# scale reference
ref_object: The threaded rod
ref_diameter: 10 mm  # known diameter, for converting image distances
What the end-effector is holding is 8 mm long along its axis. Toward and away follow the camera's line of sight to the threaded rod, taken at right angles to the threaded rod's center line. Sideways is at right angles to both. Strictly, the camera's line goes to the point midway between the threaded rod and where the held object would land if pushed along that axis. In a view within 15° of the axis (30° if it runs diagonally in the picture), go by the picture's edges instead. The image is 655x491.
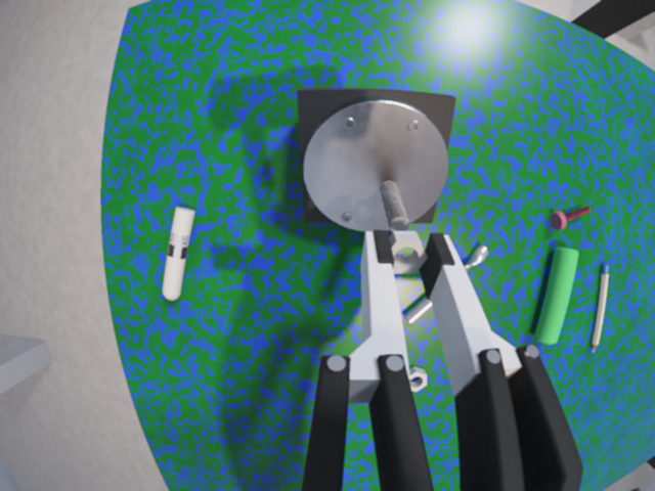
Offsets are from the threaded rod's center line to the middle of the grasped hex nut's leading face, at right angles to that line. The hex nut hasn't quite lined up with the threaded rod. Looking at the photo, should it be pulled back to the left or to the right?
It should be pulled back to the right.
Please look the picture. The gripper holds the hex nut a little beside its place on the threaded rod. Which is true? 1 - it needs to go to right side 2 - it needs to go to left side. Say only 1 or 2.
1
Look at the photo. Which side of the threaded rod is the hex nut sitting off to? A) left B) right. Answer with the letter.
A
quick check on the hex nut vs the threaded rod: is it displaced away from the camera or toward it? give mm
away from the camera, 1.3 mm
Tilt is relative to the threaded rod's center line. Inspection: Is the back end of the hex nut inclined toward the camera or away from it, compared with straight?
The back end is inclined 9° toward the camera.
